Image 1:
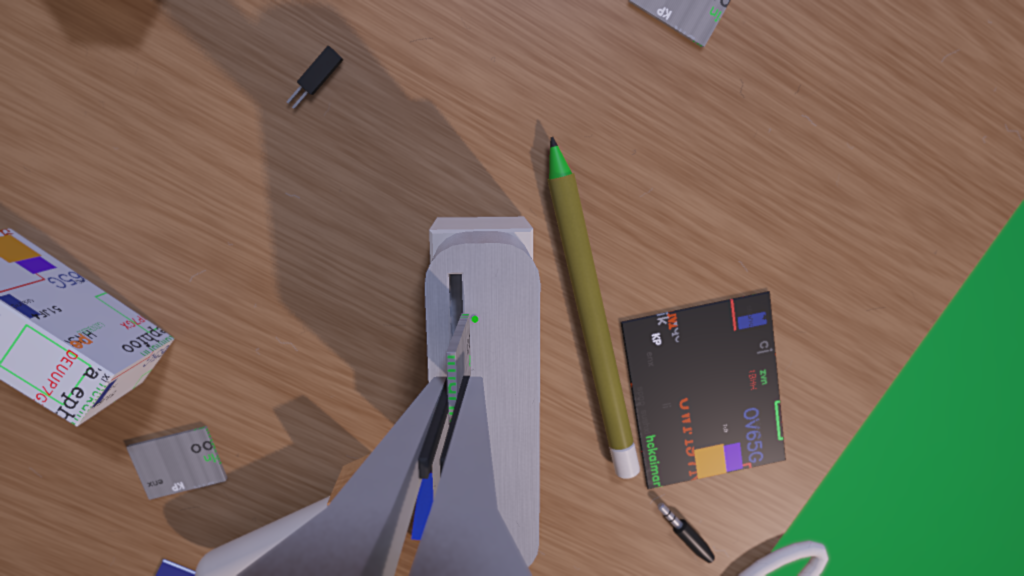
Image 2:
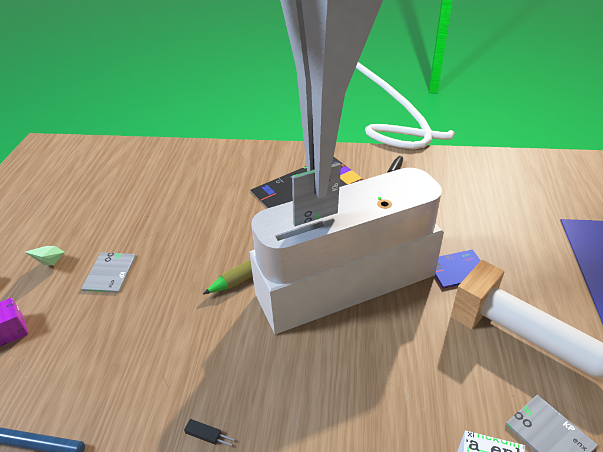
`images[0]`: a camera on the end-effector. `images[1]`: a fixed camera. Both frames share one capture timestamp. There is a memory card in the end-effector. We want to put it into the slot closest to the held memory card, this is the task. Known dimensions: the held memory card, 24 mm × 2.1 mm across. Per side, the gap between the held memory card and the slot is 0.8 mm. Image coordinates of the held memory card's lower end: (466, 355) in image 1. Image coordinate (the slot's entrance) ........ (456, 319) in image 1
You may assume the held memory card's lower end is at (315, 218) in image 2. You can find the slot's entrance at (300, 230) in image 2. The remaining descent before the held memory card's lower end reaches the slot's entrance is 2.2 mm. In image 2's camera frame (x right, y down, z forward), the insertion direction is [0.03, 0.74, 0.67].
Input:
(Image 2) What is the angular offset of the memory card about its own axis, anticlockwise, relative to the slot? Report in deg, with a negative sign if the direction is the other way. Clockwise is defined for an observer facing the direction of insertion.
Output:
0.0
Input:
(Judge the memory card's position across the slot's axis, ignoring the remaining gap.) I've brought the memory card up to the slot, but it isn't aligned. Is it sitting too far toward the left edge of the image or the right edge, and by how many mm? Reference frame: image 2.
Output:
The right edge, 8 mm
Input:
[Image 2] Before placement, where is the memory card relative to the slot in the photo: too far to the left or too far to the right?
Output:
It's too far to the right.
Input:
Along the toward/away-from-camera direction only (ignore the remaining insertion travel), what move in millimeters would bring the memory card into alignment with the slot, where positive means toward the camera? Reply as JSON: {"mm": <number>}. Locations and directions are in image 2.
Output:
{"mm": 6}
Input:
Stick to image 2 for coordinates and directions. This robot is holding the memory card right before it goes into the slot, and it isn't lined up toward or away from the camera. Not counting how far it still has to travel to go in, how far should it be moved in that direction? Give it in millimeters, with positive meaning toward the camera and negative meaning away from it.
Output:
+6 mm
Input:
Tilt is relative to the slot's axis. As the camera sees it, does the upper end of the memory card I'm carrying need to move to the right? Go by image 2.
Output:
No
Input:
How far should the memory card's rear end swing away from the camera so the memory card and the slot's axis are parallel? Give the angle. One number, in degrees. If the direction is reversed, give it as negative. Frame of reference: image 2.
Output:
4.3
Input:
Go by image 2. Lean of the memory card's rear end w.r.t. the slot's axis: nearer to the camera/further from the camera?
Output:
nearer
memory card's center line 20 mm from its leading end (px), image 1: (458, 382)
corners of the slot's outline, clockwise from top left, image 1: (448, 274), (462, 274), (464, 362), (451, 363)
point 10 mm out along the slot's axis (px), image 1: (455, 330)
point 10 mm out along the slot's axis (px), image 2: (299, 215)
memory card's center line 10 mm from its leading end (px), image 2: (316, 204)
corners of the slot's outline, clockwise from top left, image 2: (275, 235), (321, 221), (324, 225), (277, 240)
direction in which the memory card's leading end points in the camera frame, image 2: [0.00, 0.69, 0.72]
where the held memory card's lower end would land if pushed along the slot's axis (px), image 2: (315, 221)
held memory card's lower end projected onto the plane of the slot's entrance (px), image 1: (466, 352)
